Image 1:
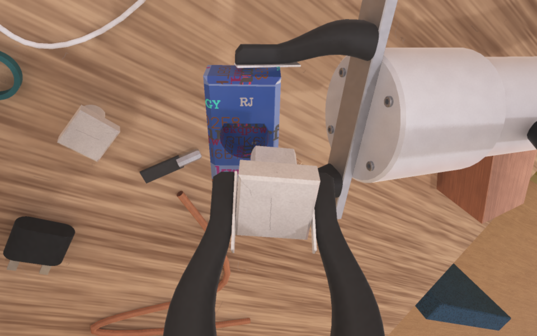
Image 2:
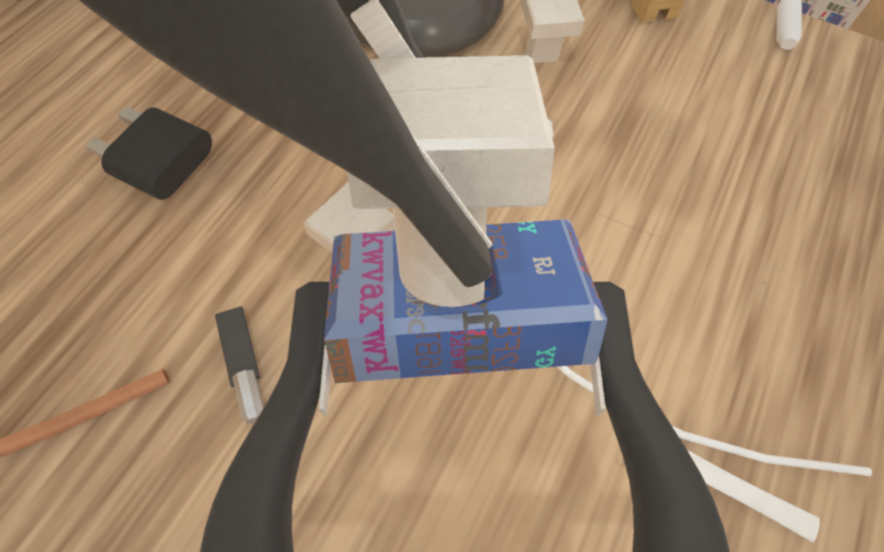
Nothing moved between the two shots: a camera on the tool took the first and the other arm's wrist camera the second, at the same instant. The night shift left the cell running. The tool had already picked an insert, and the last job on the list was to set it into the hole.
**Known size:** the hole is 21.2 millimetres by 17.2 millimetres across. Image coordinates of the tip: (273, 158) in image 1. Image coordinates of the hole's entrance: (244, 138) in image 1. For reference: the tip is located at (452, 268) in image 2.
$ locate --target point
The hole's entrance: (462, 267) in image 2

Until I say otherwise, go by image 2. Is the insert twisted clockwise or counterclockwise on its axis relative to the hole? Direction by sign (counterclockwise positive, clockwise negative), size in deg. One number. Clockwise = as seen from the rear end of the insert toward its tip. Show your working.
Across its tip, its midline runs from (410, 269) to (493, 268)
Matched to the hole, that would run from (410, 271) to (493, 265)
So it's rolled about 5° clockwise
Answer: -5

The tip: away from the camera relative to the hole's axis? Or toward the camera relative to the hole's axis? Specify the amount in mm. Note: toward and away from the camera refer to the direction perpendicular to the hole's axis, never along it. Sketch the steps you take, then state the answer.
Image 2: tip at (452, 268), hole at (462, 267)
Image 1: tip at (273, 158), hole at (244, 138)
Let g be the gap along the axis, d the offset away from image 2's camera, and s the offset to the right in image 2
s ≈ -2.0 mm
In image 2 it looks -0.2 mm out along the axis: 0.74 g + 0.68 d + 0.01 s = -0.2
In image 1 it looks 12.6 mm across the axis (right is positive): -1.0 d - 0.02 s = 12.6
Solving: g = 11.3 mm, d = -12.6 mm
Answer: Toward, 12.6 mm

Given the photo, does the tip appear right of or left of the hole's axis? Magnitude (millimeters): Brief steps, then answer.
Tip at (452, 268), hole at (462, 267)
Gap along the axis ≈ 11.3 mm
Pushed straight in, it lands at (452, 312)
Its miss has a component of 9.9 px left
Scale that way ≈ 5.06 px/mm
Offset = 9.9 / 5.06 = 2.0 mm
Answer: Left, 2.0 mm

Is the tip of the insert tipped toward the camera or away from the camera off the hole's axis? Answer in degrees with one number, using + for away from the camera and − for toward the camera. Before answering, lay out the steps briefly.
If it were straight, the insert would be seen about 47° from end-on
It's seen about 47° from end-on
Its rear end leans 47 - 47 = 0°
Answer: 0

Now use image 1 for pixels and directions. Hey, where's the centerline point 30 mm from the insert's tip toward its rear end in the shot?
(274, 205)

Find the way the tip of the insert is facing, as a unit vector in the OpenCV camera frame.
[-0.01, -0.56, 0.83]

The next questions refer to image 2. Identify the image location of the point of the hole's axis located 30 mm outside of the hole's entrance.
(461, 137)

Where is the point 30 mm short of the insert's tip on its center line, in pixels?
(449, 113)

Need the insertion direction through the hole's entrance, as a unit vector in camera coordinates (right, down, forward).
[0.03, 0.73, 0.69]

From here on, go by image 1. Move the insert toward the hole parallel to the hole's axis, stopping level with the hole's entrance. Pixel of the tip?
(272, 144)
